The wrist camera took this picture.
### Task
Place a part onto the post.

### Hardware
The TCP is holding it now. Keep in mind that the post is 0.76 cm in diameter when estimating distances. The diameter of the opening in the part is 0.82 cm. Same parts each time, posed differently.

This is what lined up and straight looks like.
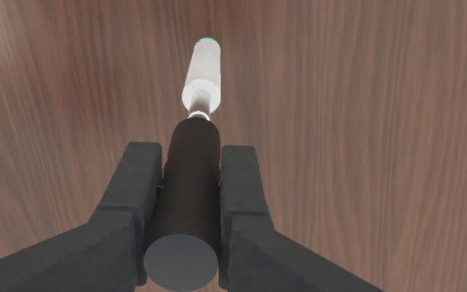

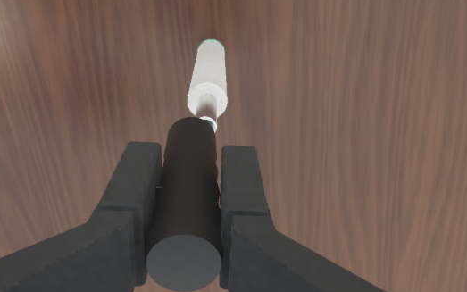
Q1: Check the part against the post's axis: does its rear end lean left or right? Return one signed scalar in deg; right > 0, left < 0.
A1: +2
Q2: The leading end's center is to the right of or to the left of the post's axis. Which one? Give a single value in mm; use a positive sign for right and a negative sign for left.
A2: -3.9
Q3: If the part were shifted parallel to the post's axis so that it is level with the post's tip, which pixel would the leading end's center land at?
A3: (193, 128)
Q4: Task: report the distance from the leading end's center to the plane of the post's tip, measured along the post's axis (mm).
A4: 6.9

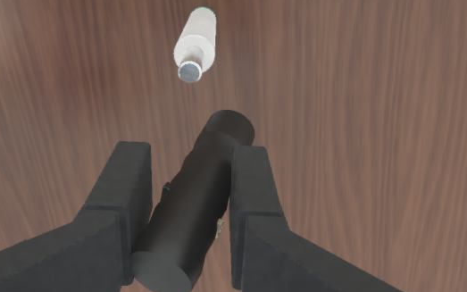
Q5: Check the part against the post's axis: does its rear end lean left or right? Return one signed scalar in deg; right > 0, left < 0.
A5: -18
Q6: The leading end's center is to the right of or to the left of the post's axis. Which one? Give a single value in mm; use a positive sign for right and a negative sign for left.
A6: +13.9
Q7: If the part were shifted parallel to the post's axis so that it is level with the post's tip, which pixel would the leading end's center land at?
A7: (229, 114)
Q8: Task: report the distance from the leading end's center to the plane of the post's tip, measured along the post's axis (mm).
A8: 11.5

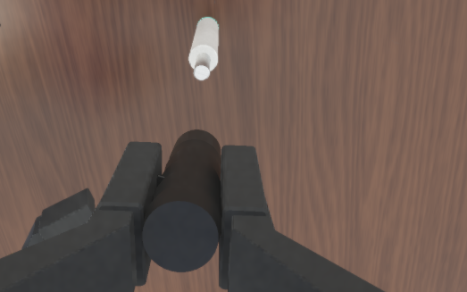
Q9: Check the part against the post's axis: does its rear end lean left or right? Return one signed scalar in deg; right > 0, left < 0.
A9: -2
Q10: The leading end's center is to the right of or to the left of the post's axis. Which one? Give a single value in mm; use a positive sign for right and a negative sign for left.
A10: +2.0
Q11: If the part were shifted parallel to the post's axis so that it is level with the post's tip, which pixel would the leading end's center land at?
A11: (204, 80)
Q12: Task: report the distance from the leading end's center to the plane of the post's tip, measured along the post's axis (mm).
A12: 63.4

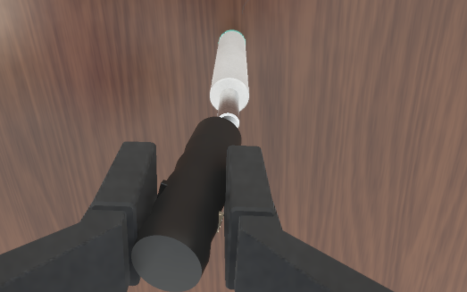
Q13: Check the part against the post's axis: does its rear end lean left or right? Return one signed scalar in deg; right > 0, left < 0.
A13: -9
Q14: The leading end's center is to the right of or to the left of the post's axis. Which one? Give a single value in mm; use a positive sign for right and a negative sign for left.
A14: -2.9
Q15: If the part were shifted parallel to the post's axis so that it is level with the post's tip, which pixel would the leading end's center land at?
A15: (219, 121)
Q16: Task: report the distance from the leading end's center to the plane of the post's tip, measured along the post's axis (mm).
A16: 10.5

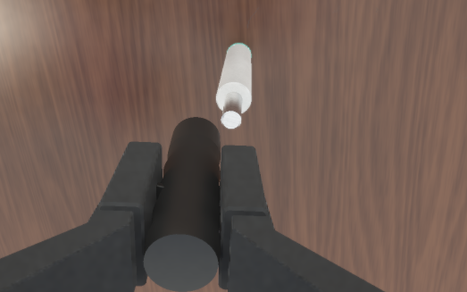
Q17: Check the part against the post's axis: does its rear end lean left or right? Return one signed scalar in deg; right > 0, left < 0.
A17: +5
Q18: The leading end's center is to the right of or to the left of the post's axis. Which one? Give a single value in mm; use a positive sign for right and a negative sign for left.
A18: -10.4
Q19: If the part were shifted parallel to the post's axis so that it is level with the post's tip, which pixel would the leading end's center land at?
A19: (205, 107)
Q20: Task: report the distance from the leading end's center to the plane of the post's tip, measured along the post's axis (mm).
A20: 25.1
